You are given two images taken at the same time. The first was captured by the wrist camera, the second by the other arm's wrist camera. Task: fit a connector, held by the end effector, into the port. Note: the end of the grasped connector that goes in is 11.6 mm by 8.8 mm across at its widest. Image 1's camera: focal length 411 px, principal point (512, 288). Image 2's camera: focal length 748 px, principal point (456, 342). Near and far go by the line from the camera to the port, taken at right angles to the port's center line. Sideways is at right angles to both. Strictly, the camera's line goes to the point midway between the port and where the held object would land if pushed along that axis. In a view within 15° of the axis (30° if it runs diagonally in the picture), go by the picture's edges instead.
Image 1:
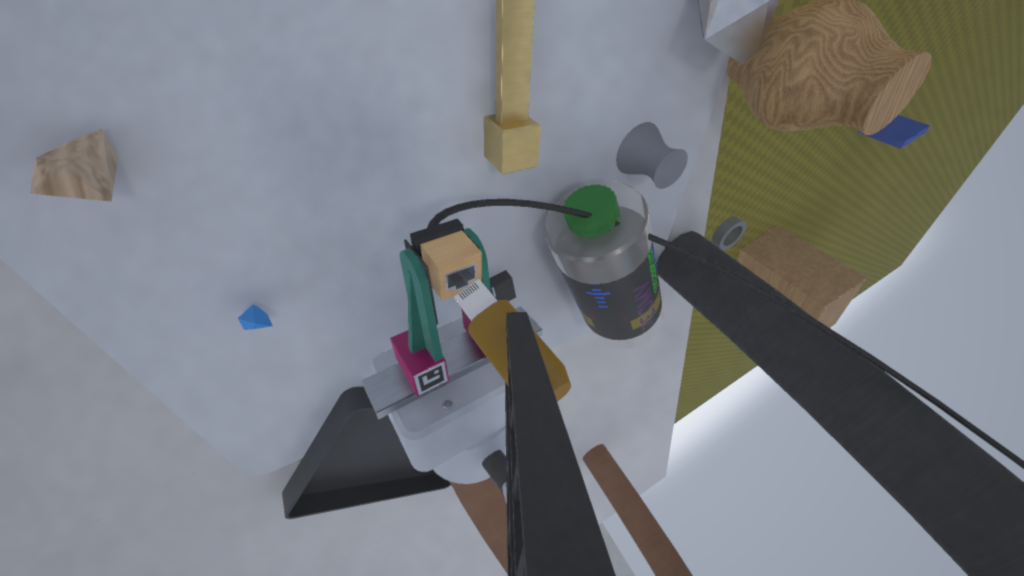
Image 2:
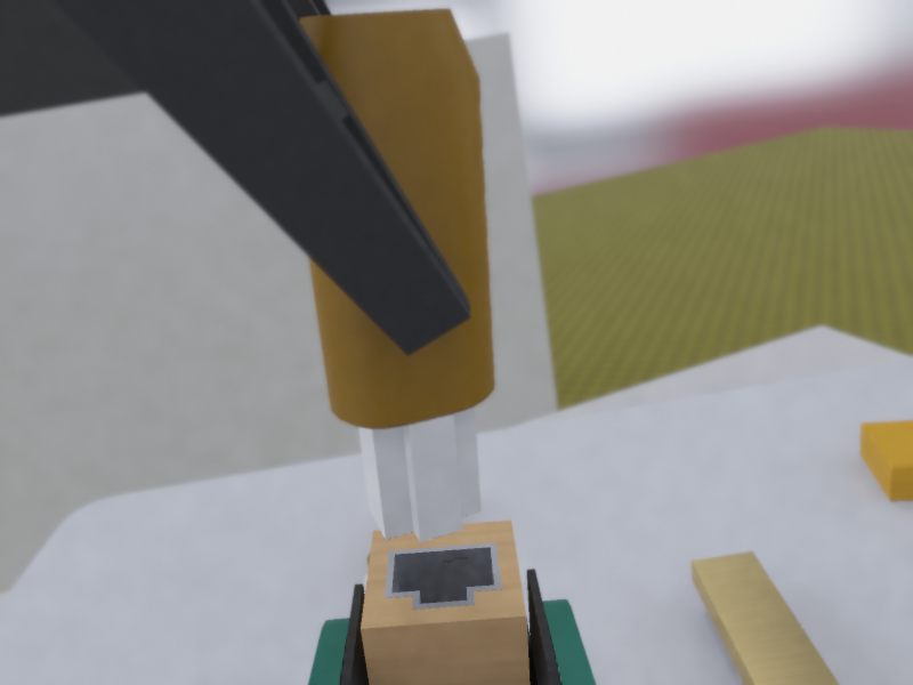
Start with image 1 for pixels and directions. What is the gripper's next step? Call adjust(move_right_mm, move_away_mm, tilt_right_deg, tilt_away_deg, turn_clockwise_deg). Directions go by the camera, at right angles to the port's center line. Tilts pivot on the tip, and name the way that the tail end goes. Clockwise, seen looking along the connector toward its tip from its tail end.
adjust(1.4, 0.3, 0, 0, 21)
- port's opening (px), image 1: (461, 276)
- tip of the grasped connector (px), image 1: (468, 292)
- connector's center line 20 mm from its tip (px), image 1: (496, 326)
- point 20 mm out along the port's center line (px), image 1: (487, 308)
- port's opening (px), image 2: (442, 569)
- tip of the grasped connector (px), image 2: (424, 511)
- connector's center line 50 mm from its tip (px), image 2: (380, 55)
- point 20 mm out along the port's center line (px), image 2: (428, 424)
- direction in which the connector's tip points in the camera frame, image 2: [0.07, 0.92, 0.38]
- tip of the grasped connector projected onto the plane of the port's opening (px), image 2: (431, 571)
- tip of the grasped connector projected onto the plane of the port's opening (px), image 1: (458, 278)
